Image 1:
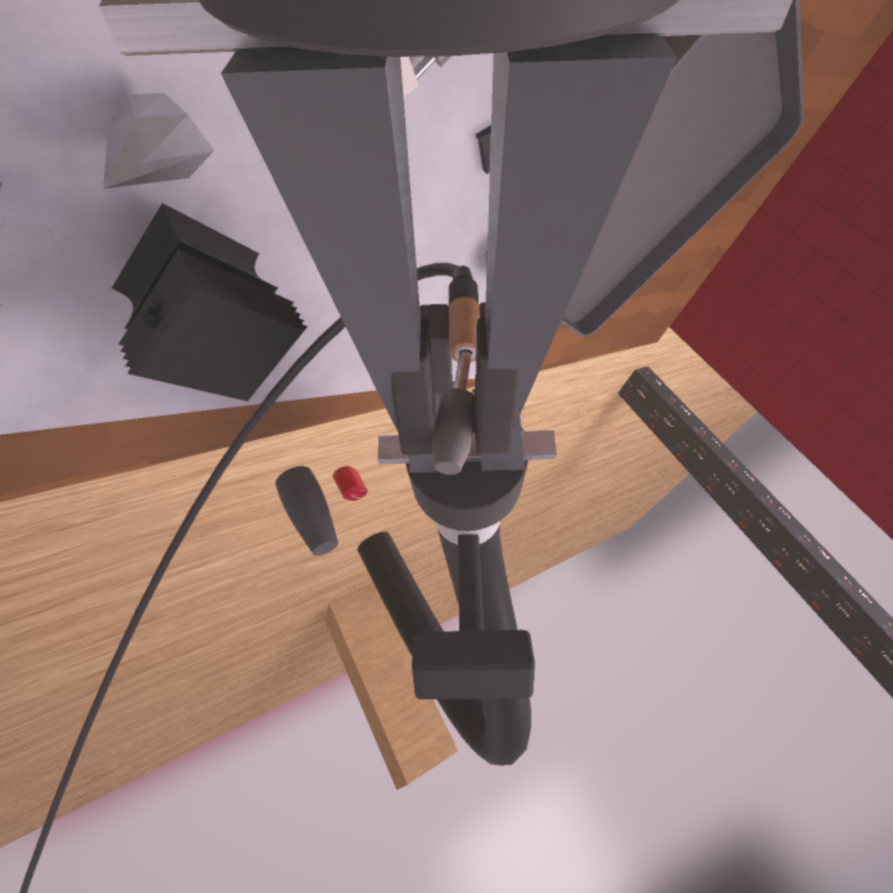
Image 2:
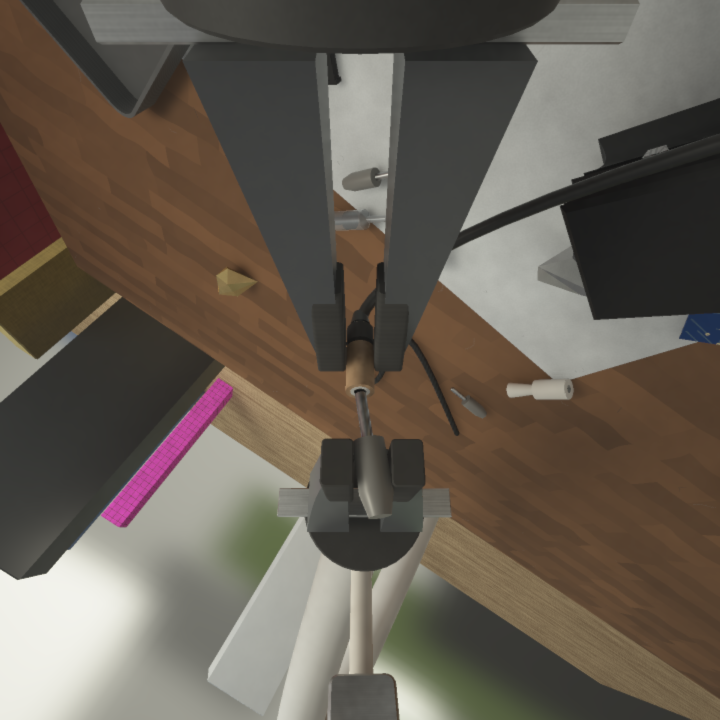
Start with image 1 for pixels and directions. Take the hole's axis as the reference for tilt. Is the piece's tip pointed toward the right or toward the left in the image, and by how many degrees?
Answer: Toward the right, 8°
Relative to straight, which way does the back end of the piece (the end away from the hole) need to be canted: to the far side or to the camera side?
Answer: Far side
